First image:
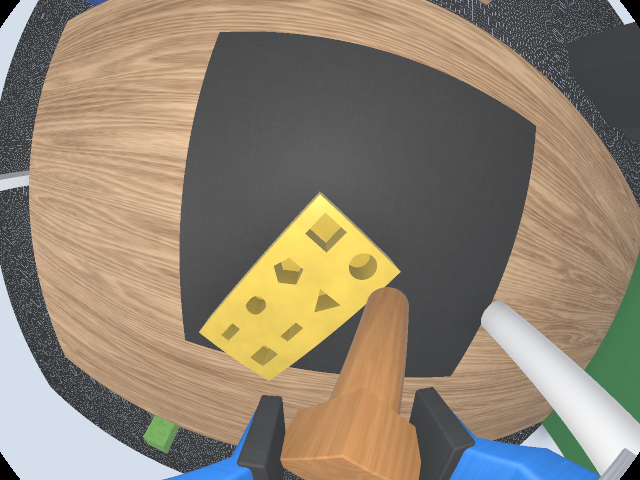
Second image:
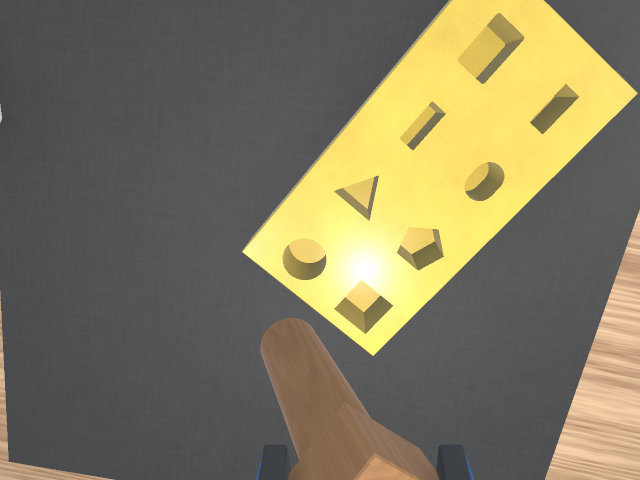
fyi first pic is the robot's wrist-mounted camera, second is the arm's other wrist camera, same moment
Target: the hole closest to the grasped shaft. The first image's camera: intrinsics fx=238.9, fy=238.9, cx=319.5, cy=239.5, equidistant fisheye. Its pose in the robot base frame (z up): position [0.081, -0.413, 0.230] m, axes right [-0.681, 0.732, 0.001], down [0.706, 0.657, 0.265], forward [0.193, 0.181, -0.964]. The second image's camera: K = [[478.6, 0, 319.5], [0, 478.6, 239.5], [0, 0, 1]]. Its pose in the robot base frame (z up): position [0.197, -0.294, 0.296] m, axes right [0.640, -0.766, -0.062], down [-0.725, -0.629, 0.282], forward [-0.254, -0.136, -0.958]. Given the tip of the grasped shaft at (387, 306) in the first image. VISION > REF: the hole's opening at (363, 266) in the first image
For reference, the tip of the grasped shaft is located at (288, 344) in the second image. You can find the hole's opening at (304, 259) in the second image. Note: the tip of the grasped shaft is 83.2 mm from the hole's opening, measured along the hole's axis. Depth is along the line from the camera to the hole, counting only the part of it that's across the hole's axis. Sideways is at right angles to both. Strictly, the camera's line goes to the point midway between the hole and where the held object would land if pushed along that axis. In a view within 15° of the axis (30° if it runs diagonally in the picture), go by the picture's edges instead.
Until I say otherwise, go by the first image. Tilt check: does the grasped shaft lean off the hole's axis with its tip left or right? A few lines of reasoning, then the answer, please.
Tip at (387, 306)
50 mm back along its center line: (374, 370)
If it were straight, that would be at (417, 369)
The difference has a component of 40.0 px left
At about 2.59 px/mm, that's 40.0 / 2.59 = 15.4 mm
Its back end leans asin(15.4 / 50) = 18° that way, so its tip points right
So: right
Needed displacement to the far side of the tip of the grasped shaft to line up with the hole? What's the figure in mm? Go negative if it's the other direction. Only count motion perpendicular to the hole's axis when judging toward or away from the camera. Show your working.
The first image: tip at (387, 306), hole at (363, 266)
The second image: tip at (288, 344), hole at (304, 259)
Let g be the gap along the axis, d the offset away from the first image's camera, and s the offset to the right in the first image
s ≈ 3.7 mm
In the first image it looks 26.0 mm out along the axis: 0.41 g + 0.91 d - 0.02 s = 26.0
In the second image it looks 35.9 mm out along the axis: 0.33 g - 0.65 d + 0.68 s = 35.9
Solving: g = 83.5 mm, d = -9.0 mm
So: +9.0
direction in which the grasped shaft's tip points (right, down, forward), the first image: [0.34, -0.27, 0.90]
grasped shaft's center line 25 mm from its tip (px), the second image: (303, 374)
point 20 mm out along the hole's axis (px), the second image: (301, 271)
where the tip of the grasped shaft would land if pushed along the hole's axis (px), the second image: (306, 274)
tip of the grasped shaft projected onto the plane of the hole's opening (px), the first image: (363, 256)
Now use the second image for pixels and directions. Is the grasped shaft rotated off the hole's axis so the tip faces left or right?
left
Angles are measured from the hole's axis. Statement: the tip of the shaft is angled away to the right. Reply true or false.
false
